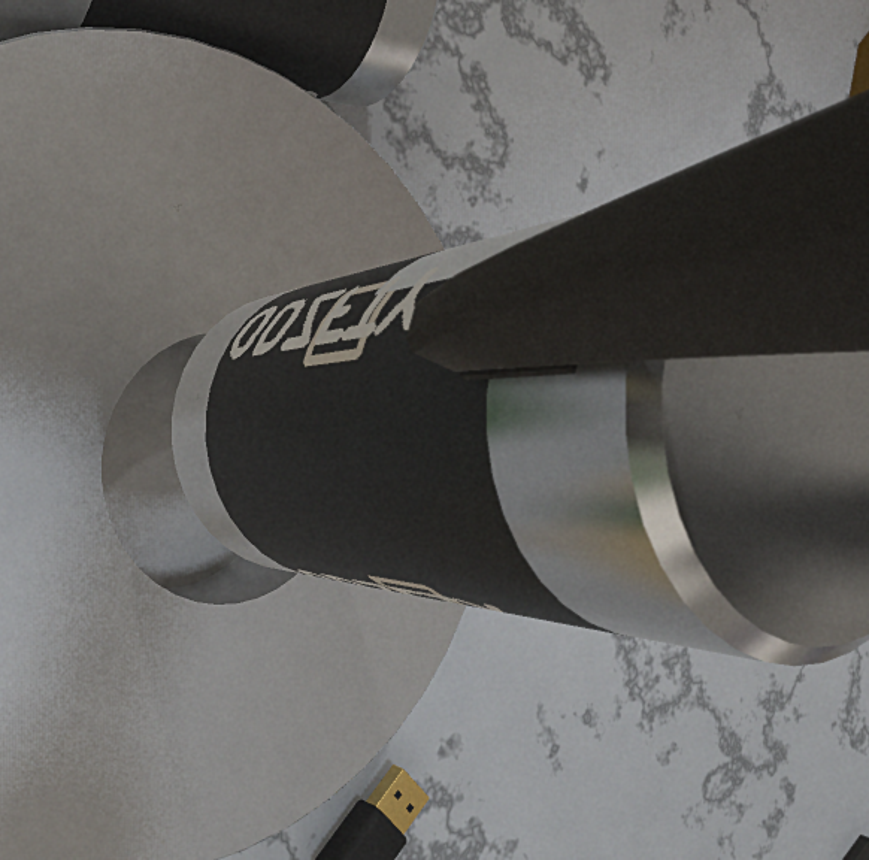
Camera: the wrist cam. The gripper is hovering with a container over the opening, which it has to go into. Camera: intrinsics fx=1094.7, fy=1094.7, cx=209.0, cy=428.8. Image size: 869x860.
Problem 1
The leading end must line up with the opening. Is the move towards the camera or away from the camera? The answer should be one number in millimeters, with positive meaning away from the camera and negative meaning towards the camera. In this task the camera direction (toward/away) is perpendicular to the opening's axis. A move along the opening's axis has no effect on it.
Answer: 5.4
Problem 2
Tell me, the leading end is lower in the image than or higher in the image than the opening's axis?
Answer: higher
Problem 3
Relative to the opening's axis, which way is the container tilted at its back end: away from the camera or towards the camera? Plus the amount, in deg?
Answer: towards, 1 degree
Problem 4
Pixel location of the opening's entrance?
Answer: (228, 467)
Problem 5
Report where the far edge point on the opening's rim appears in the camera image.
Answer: (341, 467)
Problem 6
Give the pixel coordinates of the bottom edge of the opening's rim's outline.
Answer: (227, 604)
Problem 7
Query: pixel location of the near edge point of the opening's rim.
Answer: (101, 468)
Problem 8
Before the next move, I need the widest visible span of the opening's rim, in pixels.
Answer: 272 px
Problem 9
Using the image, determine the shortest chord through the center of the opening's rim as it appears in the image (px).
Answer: 239 px
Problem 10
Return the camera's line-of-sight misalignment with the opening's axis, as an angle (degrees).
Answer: 28 degrees
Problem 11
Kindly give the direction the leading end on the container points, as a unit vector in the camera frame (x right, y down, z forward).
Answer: [-0.44, 0.02, 0.90]
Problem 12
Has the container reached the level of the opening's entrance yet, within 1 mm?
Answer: no
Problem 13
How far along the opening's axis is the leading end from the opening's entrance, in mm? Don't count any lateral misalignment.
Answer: 32.3 mm
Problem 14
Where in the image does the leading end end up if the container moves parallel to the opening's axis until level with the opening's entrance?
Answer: (204, 434)
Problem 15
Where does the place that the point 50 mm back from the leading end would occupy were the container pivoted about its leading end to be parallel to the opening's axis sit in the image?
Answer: (494, 427)
